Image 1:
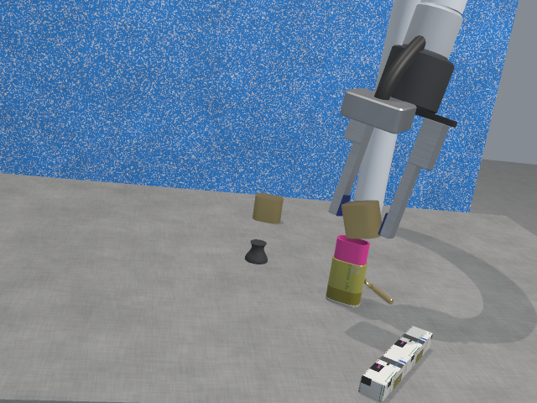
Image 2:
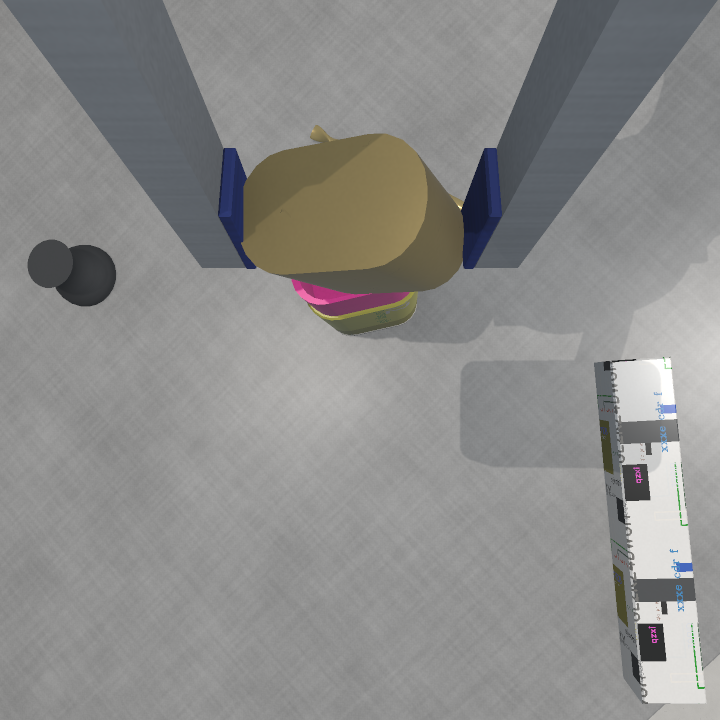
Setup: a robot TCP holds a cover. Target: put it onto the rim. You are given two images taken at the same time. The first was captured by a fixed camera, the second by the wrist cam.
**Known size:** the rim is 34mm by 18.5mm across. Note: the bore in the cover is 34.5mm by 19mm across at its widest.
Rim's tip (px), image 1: (353, 240)
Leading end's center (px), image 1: (364, 235)
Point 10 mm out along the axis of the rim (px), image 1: (355, 231)
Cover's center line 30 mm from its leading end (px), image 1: (360, 206)
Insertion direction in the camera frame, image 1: [-0.13, 0.95, 0.29]
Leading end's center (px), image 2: (388, 245)
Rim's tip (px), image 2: (352, 263)
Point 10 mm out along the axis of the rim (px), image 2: (347, 252)
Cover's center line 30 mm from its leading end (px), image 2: (333, 213)
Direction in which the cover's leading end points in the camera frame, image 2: [0.41, -0.01, 0.91]
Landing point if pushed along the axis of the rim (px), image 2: (389, 253)
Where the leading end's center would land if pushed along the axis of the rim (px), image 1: (363, 242)
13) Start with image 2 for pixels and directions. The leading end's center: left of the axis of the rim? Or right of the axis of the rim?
Right
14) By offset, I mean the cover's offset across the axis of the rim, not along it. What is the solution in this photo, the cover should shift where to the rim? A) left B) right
A
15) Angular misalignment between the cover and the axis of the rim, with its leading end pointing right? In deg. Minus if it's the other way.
18
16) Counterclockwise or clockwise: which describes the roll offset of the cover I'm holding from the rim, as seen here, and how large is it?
Clockwise, 14°.
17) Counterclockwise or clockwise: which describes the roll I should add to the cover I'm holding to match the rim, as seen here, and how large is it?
Counterclockwise, 14°.
